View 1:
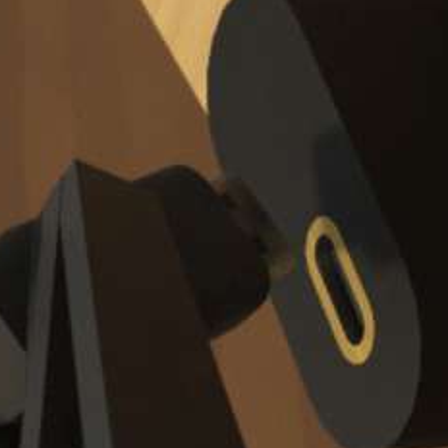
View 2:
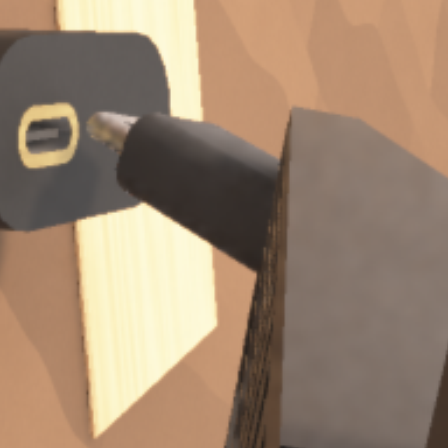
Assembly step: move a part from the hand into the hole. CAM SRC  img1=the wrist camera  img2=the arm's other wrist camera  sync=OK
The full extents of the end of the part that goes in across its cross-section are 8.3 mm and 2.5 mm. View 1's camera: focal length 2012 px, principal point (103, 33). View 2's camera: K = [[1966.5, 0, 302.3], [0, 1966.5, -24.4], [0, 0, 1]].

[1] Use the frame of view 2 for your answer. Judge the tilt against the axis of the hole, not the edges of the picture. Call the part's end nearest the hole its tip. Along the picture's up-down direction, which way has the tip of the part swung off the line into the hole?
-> Upward

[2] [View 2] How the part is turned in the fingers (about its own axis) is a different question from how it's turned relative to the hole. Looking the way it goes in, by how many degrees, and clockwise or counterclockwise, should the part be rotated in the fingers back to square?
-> It should be rotated 11° counterclockwise back to square.

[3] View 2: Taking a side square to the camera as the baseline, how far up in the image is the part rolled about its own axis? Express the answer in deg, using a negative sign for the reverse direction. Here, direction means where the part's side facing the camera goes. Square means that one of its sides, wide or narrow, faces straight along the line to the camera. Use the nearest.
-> -16

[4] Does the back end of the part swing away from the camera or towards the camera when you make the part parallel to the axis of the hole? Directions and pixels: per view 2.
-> Away

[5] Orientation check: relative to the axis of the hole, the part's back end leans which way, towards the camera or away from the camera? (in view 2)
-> Towards

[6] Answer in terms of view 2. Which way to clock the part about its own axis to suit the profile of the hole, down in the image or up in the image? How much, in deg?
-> Down, 6°

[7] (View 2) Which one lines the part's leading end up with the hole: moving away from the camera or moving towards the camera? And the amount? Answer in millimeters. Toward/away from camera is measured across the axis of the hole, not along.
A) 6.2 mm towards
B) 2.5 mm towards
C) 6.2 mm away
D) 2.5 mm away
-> A
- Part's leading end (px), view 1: (257, 222)
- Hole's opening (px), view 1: (339, 289)
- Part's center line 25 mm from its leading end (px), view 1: (44, 319)
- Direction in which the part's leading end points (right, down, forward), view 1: [0.57, -0.16, 0.80]
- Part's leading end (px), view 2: (121, 128)
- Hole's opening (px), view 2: (48, 135)
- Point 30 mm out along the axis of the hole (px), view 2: (376, 147)
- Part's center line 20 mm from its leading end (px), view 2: (261, 210)
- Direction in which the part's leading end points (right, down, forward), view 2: [-0.64, -0.28, 0.72]
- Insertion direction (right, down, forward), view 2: [-0.94, -0.01, 0.35]
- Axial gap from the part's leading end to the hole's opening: 4.1 mm
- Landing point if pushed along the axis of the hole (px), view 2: (81, 126)
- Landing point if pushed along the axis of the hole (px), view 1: (307, 219)
